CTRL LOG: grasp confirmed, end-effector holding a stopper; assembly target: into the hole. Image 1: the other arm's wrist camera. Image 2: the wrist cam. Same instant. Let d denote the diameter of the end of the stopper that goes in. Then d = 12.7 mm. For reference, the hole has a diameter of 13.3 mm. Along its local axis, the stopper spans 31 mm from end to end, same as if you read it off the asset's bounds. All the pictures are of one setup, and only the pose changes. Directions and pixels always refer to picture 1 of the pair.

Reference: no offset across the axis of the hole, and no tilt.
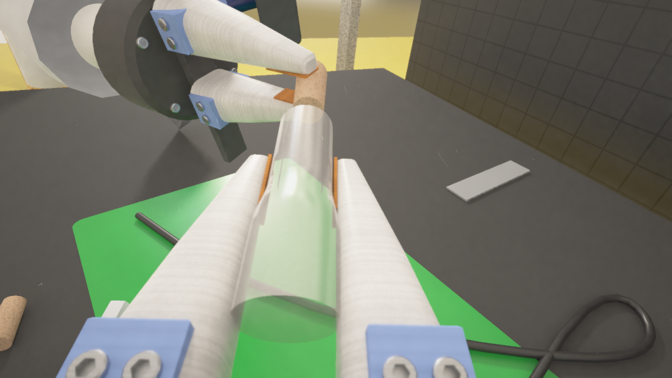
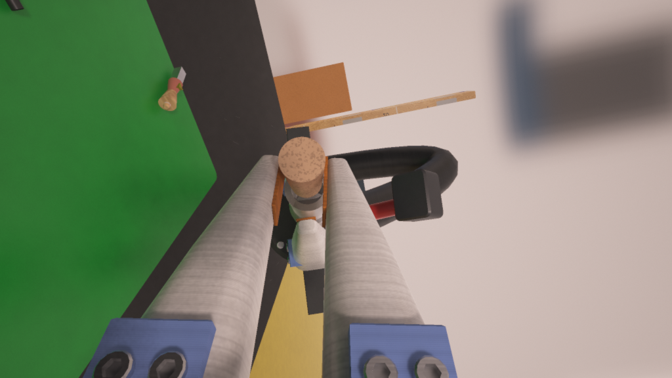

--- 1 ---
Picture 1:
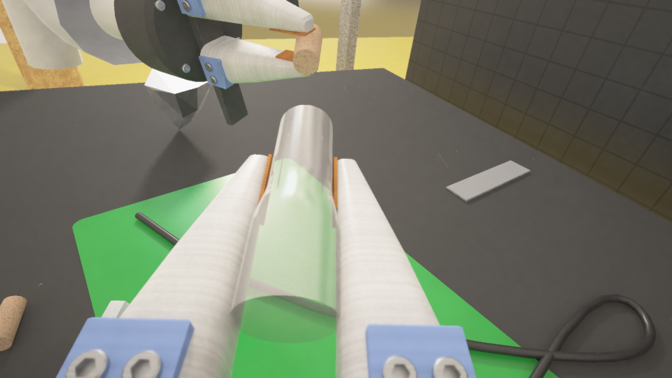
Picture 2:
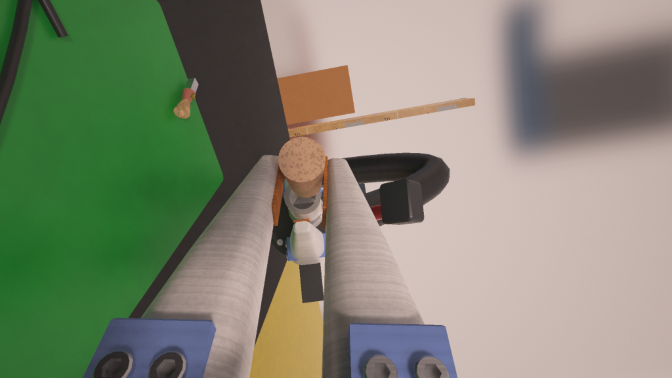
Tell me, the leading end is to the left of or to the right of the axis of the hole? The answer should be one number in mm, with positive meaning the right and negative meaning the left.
-3.4
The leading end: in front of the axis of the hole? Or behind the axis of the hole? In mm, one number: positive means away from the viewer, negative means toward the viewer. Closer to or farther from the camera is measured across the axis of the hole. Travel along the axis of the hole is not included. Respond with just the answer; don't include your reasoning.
-3.1
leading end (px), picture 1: x=306, y=62
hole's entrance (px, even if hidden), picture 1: x=306, y=128
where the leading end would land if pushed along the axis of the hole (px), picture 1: x=297, y=119
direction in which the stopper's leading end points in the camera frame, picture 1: [0.00, 0.70, -0.71]

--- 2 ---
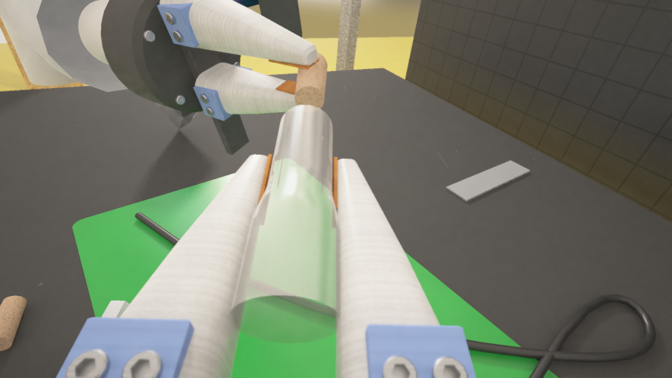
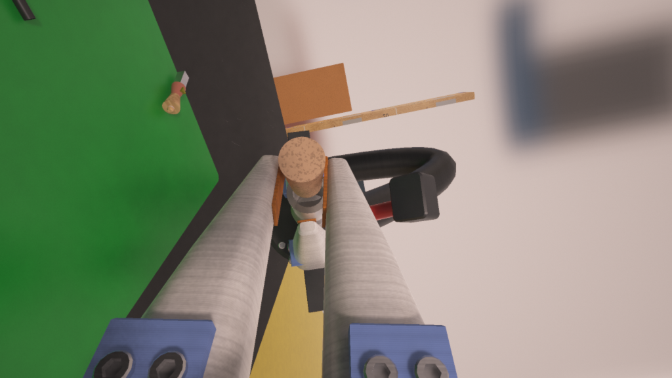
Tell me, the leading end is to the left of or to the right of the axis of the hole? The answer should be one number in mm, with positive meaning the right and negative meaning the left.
0.0
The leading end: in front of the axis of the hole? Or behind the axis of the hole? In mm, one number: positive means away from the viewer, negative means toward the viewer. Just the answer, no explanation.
+0.1
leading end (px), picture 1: x=309, y=99
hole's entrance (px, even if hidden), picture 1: x=306, y=128
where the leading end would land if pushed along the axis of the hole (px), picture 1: x=306, y=128
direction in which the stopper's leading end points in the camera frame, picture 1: [0.00, 0.70, -0.71]

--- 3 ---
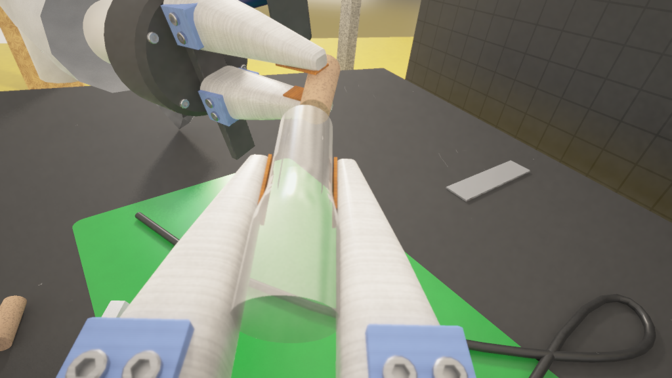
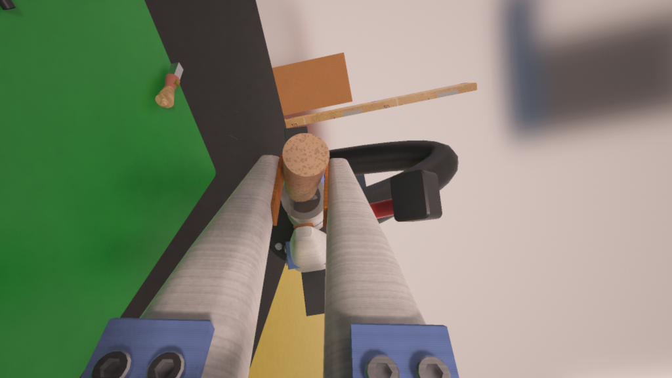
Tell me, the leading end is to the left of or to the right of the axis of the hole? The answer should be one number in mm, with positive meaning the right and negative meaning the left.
+2.2
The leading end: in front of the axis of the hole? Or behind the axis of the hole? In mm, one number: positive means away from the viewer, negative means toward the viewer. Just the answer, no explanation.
+0.3
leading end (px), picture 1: x=314, y=112
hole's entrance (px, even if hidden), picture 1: x=306, y=128
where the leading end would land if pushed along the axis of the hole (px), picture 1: x=312, y=129
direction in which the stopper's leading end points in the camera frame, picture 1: [-0.12, 0.78, -0.62]

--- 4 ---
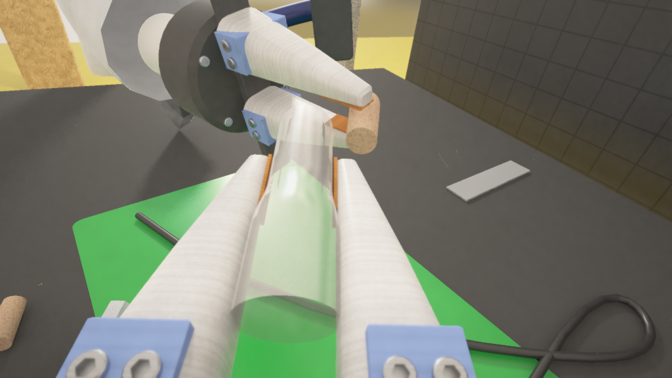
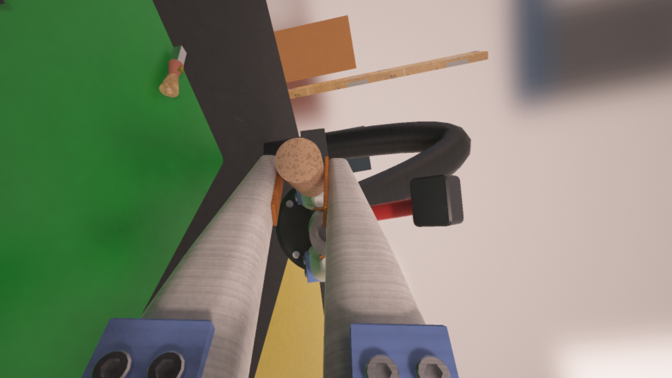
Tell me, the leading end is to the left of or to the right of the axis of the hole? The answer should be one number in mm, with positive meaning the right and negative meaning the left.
+20.3
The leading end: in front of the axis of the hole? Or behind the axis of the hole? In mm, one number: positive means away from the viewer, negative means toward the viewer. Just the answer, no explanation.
+7.3
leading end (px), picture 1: x=361, y=141
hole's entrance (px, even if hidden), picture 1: x=306, y=128
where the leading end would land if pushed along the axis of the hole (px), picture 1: x=361, y=144
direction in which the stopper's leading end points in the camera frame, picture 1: [-0.11, 0.64, -0.76]

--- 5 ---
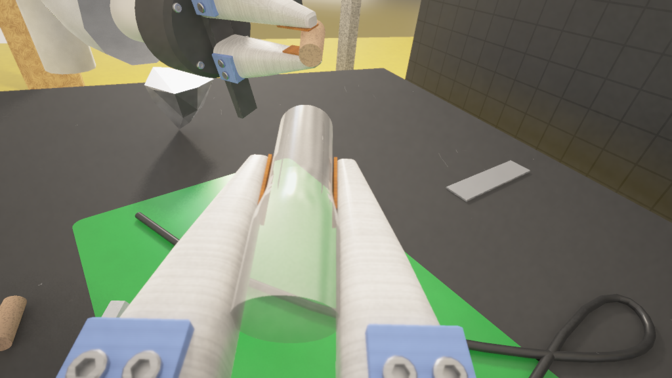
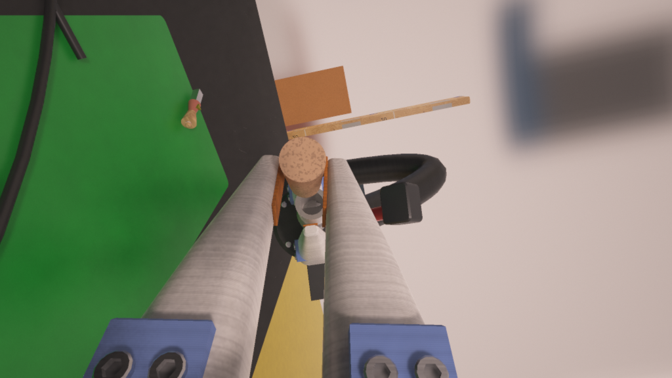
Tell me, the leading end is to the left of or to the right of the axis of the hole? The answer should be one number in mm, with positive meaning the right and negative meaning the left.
-1.7
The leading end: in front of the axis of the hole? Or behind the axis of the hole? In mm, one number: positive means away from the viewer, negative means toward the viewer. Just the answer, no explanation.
+1.4
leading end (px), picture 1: x=310, y=55
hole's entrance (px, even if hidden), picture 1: x=306, y=128
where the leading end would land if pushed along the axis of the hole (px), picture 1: x=301, y=130
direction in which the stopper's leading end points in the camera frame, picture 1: [0.00, 0.72, -0.70]
